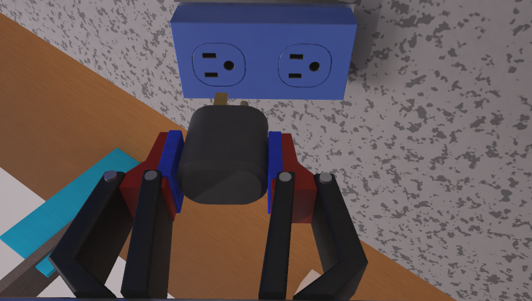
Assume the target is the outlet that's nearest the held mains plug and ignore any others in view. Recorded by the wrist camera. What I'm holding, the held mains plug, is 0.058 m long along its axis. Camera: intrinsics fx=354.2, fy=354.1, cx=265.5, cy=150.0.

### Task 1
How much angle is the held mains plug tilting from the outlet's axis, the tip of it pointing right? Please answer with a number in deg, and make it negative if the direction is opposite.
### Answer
0
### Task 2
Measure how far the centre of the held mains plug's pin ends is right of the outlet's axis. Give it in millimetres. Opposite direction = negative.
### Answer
11
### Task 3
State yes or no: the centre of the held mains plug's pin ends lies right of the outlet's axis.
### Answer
Yes
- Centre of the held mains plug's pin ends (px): (232, 103)
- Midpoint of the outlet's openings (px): (219, 65)
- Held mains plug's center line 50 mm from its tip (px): (223, 173)
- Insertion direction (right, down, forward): [0.01, -0.68, 0.73]
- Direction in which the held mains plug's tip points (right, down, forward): [0.01, -0.69, 0.73]
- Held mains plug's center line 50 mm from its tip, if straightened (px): (224, 173)
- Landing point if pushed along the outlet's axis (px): (237, 69)
